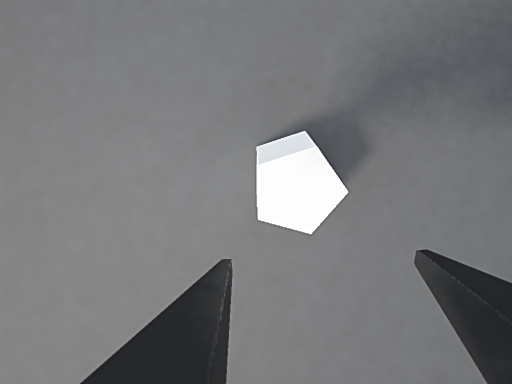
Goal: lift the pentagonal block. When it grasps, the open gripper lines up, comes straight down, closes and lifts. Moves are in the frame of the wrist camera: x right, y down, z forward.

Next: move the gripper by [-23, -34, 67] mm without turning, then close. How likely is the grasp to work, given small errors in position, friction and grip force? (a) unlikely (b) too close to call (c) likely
a

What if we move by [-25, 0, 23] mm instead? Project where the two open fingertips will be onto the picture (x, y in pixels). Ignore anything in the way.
[176, 252] and [327, 245]

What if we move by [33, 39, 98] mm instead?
[294, 289] and [390, 284]
